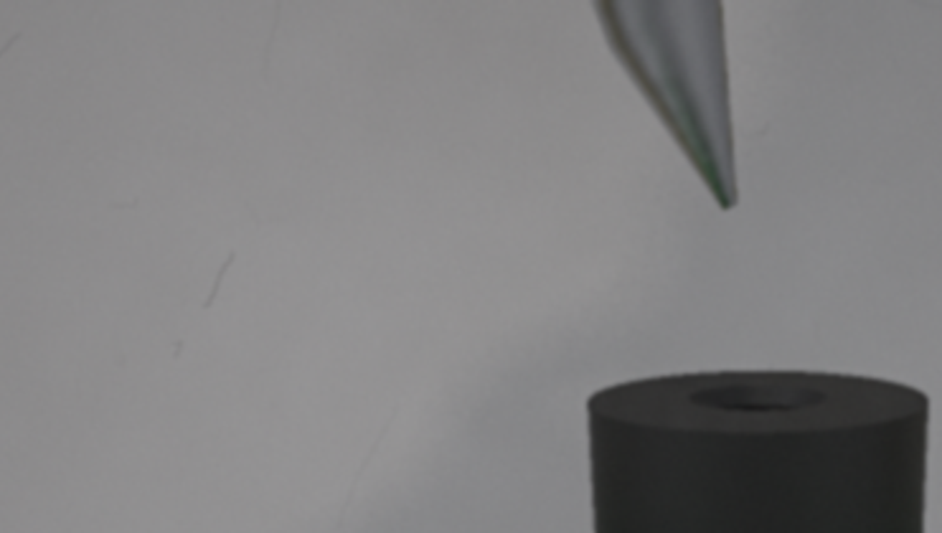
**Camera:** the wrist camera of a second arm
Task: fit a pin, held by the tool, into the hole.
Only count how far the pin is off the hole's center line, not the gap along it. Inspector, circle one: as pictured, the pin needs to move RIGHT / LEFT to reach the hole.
Right
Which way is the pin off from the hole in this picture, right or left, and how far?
Left, 1 mm
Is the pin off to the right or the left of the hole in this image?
The left
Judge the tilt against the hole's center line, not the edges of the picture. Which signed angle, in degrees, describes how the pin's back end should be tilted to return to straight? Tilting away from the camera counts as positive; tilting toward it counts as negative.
+7°
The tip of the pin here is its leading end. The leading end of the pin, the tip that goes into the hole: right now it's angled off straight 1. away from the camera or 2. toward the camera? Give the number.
1
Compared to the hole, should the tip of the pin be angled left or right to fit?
Left.
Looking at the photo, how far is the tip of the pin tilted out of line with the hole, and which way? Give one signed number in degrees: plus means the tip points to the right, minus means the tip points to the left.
20°
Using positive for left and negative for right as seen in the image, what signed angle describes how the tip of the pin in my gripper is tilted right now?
-20°
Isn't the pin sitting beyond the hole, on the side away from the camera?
No
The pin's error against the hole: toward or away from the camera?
Toward
